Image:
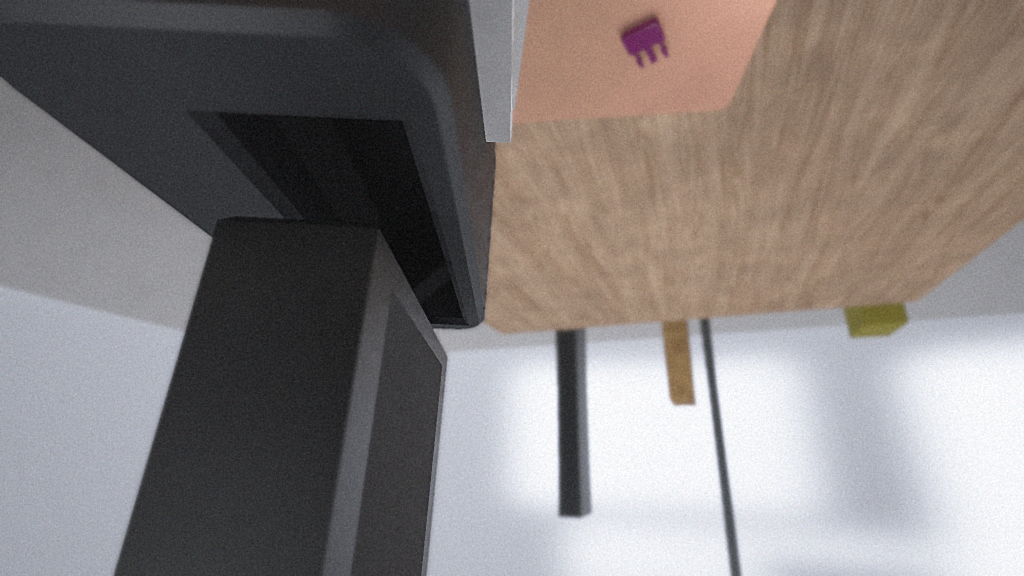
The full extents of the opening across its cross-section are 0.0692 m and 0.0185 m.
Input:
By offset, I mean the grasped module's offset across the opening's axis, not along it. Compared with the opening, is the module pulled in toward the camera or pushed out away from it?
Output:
Pushed out
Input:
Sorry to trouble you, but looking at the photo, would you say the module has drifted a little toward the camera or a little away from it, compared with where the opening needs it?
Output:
away
